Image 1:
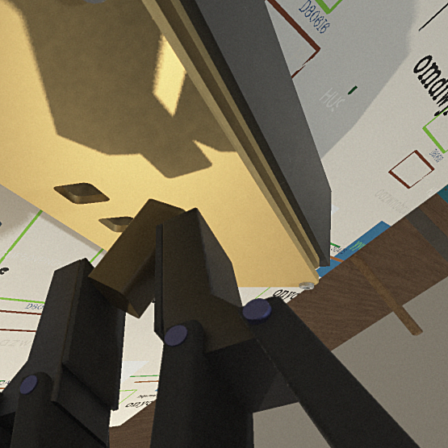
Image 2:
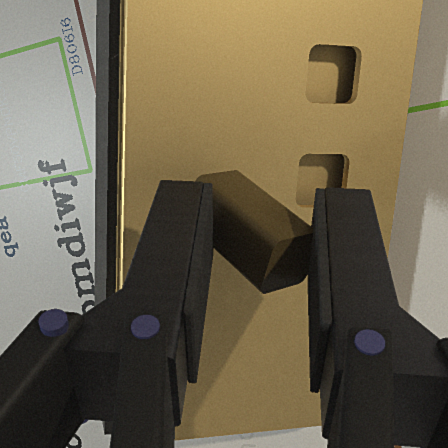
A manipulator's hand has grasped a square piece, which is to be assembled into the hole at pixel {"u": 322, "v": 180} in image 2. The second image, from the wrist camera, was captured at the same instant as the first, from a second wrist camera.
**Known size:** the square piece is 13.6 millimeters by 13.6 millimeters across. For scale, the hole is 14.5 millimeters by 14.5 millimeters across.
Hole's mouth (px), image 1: (81, 194)
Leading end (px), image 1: (173, 219)
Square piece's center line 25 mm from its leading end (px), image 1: (119, 289)
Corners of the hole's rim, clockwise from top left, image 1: (50, 187), (88, 181), (112, 200), (75, 205)
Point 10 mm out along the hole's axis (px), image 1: (77, 223)
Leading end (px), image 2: (213, 197)
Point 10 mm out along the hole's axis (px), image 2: (339, 189)
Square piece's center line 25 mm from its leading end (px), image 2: (282, 255)
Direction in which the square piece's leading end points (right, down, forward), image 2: [-0.57, -0.52, 0.64]
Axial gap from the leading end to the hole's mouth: 1.20 cm
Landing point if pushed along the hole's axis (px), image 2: (201, 186)
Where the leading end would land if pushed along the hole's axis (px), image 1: (177, 179)
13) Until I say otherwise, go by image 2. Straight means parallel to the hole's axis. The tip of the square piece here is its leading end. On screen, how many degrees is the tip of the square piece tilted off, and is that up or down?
19°, up
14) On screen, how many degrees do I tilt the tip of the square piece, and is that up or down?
19°, down
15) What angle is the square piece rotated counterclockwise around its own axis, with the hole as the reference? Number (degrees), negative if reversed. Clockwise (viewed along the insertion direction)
-1
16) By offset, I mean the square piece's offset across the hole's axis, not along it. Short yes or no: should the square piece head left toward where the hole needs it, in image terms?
No
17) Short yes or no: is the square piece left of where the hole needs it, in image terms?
Yes
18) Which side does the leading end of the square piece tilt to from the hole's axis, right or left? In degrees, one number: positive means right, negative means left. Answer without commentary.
-21
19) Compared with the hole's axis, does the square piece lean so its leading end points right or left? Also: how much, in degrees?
Left, 21°
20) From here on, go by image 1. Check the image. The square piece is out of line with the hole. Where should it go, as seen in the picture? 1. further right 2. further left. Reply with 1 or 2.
2
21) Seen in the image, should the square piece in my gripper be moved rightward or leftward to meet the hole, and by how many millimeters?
Leftward, 27.6 mm
